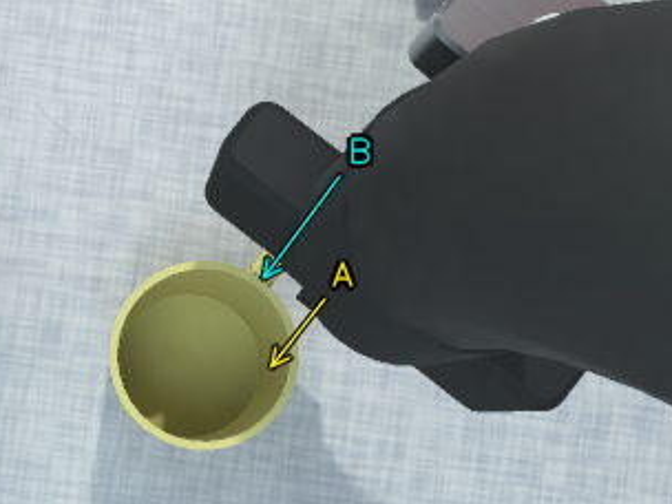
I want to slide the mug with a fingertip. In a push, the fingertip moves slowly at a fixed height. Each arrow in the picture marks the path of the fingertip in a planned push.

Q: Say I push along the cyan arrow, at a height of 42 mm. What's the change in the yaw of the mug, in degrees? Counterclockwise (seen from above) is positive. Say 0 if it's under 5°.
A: 0
